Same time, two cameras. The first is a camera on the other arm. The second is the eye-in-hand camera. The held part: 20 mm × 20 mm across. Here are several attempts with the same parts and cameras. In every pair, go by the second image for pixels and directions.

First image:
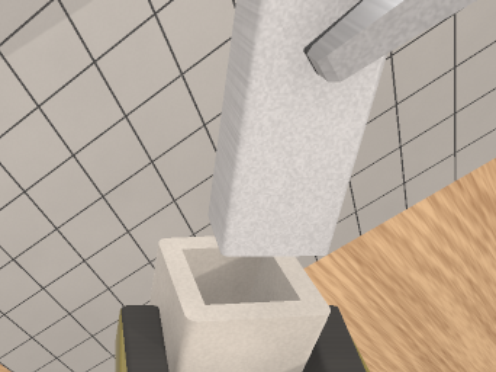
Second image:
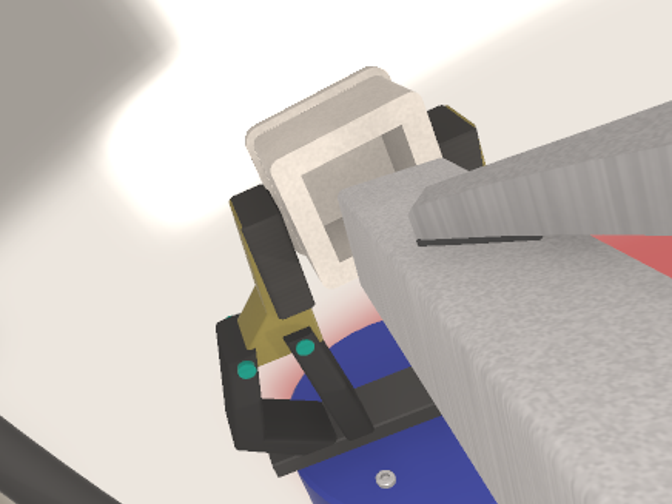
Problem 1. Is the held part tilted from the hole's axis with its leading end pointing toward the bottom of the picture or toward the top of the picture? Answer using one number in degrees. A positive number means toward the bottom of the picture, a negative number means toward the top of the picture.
5
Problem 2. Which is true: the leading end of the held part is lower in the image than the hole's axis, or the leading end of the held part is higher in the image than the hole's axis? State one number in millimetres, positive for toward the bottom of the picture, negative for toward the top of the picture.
2

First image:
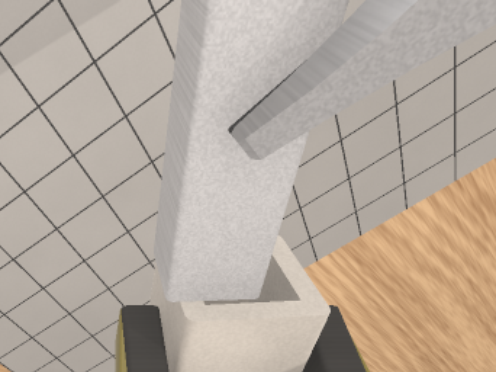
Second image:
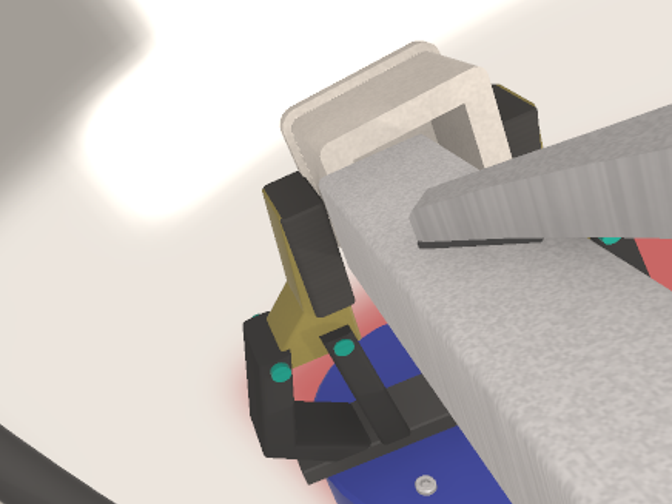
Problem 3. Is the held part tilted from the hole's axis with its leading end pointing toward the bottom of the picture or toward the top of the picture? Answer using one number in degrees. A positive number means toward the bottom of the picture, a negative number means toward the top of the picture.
0
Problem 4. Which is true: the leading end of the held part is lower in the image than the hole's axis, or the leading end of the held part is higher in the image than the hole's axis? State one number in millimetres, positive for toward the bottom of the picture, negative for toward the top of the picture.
4
